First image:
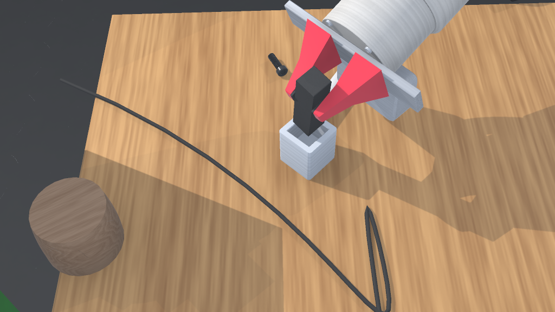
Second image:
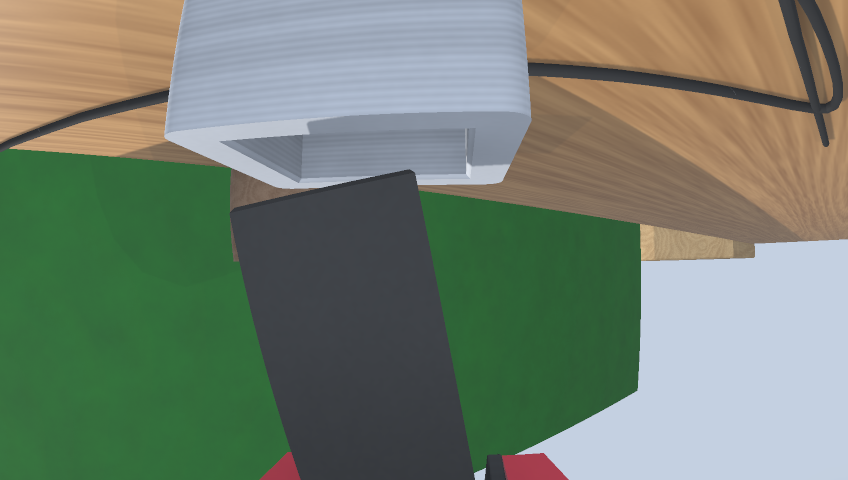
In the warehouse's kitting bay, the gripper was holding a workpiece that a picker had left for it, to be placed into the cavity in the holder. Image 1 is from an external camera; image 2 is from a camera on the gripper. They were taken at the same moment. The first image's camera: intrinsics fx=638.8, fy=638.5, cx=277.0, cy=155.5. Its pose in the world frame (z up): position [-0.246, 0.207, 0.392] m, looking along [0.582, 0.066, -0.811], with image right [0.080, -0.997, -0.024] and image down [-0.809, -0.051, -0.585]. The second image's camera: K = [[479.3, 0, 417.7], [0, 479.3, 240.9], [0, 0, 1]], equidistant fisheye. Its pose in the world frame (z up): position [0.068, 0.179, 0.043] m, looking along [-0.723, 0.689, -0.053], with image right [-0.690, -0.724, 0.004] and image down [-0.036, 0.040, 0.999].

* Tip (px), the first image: [308, 122]
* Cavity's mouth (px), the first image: [308, 129]
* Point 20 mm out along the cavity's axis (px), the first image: [308, 111]
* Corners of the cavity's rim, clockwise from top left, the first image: [287, 130], [306, 113], [328, 129], [309, 146]
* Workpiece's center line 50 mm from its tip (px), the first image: [312, 88]
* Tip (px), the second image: [334, 190]
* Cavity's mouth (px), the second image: [364, 161]
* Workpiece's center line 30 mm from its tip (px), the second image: [398, 467]
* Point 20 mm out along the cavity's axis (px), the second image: [365, 356]
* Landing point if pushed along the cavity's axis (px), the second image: [335, 155]
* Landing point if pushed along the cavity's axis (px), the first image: [308, 125]
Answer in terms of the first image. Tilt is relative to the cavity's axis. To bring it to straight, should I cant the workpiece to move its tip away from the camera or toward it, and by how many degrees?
Tip toward the camera, 13°
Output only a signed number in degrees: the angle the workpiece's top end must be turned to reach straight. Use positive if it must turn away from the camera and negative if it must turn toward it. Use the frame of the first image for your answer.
13
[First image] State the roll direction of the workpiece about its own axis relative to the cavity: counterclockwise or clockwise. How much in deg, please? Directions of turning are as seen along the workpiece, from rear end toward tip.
Clockwise, 4°
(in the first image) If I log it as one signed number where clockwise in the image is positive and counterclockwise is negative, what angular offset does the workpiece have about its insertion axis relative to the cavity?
4°
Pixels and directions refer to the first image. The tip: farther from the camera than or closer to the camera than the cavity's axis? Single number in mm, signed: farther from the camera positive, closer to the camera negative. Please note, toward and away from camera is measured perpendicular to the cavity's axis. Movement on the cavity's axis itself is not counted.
4
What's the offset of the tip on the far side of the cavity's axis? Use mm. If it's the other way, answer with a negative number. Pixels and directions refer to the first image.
4
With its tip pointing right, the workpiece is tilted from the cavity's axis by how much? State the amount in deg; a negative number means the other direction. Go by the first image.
-3
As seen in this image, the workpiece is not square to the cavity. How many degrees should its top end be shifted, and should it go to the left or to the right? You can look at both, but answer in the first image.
3 degrees, to the left
